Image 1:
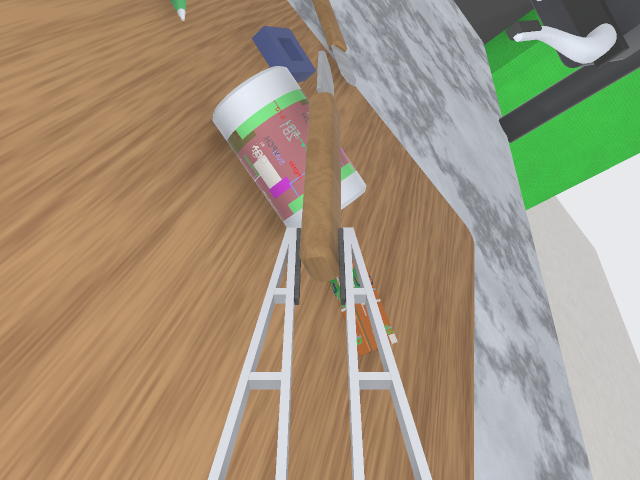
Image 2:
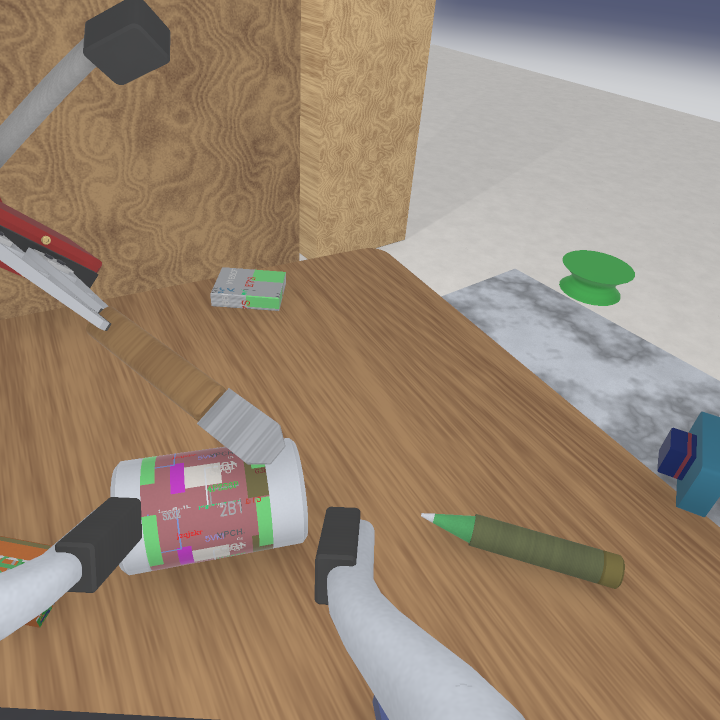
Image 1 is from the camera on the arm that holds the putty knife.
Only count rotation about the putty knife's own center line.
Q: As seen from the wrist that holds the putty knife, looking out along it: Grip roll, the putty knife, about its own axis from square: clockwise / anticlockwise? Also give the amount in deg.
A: 17.4 deg anticlockwise
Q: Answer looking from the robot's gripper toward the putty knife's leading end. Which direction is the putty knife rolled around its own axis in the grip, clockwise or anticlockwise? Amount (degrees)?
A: 17.4 deg anticlockwise
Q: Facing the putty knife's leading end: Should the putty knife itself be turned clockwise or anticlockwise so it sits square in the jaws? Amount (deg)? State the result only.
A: 17.4 deg anticlockwise
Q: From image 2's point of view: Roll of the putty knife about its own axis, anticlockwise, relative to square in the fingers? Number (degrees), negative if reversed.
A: -17.4
